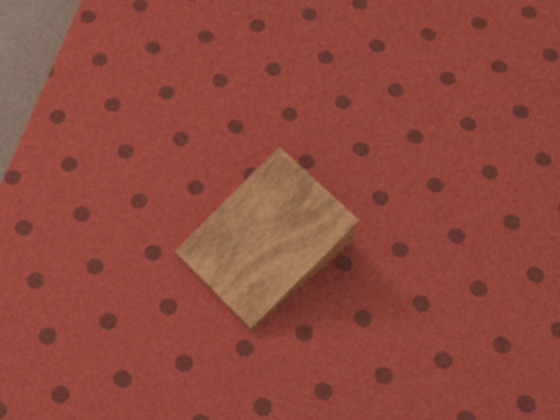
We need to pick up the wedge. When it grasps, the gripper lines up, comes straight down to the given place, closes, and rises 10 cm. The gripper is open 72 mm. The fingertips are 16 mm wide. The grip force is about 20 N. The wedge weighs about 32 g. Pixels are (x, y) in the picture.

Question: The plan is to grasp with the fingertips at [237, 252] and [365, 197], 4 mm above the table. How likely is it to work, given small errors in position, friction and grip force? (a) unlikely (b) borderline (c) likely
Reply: a
